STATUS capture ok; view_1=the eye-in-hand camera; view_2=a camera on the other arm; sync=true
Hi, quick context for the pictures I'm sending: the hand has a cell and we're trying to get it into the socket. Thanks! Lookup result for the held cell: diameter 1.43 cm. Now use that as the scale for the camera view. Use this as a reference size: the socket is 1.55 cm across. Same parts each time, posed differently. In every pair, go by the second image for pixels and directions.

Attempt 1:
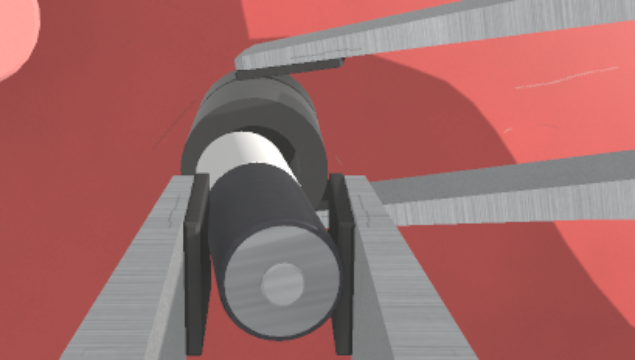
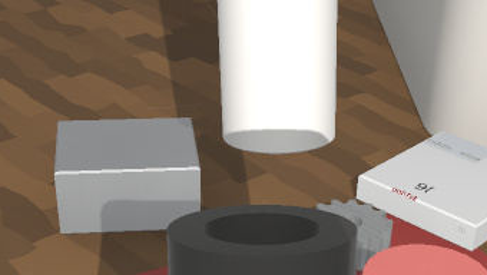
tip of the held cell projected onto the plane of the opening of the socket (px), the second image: (278, 224)
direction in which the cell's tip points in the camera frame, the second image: [0.02, 0.87, 0.49]

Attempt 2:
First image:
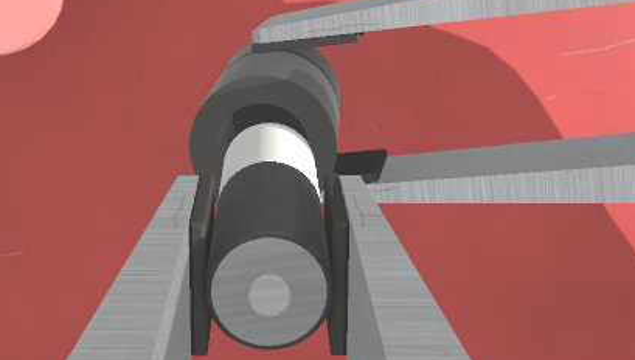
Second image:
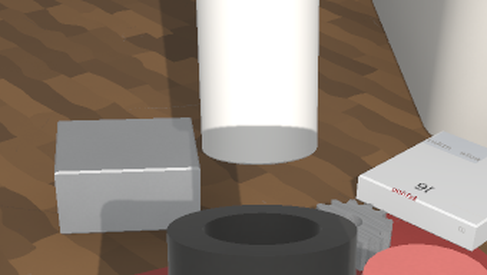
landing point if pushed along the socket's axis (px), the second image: (259, 231)
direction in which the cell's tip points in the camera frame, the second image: [0.01, 0.89, 0.45]

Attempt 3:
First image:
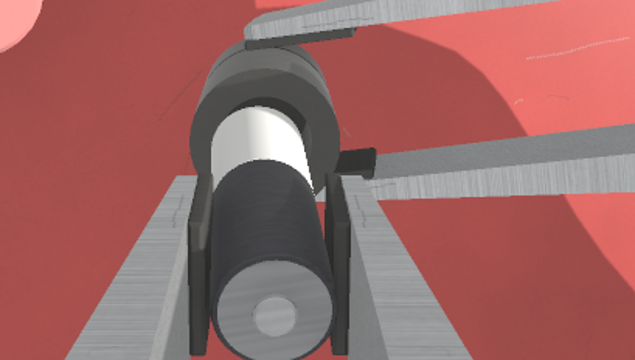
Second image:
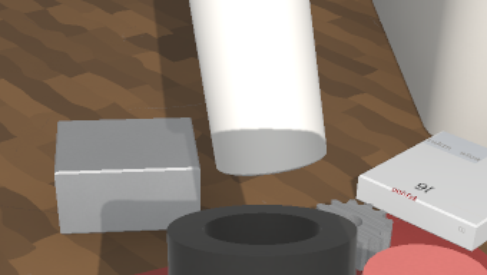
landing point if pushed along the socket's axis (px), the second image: (271, 226)
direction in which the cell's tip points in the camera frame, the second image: [0.14, 0.90, 0.40]

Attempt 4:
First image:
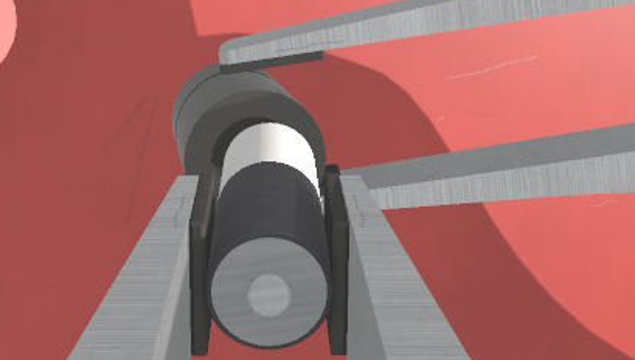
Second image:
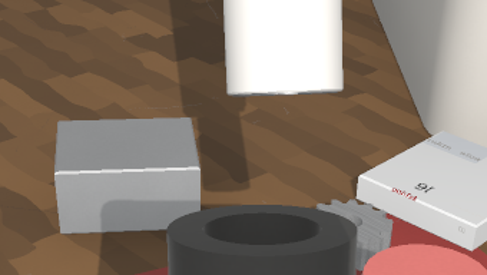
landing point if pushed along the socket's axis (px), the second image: (283, 228)
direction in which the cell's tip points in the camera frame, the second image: [0.03, 0.97, 0.24]

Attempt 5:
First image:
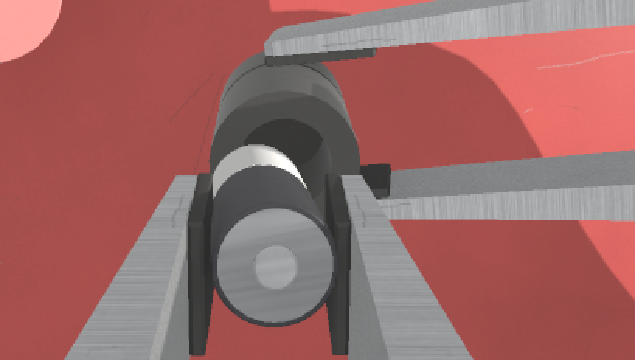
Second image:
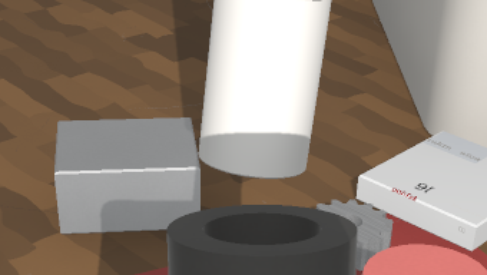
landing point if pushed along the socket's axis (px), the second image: (252, 218)
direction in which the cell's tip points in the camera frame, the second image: [-0.13, 0.89, 0.44]

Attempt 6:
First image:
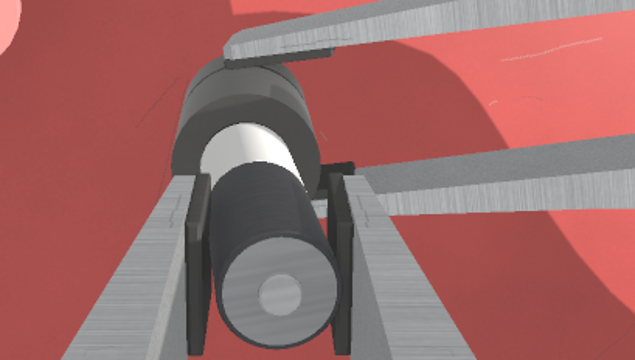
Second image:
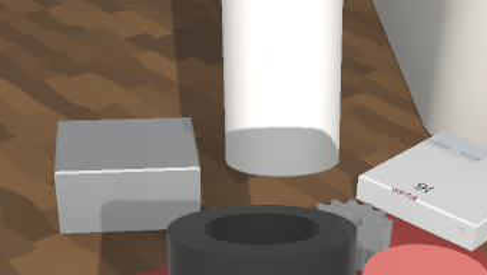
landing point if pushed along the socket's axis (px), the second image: (281, 228)
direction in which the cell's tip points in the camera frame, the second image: [0.01, 0.90, 0.44]
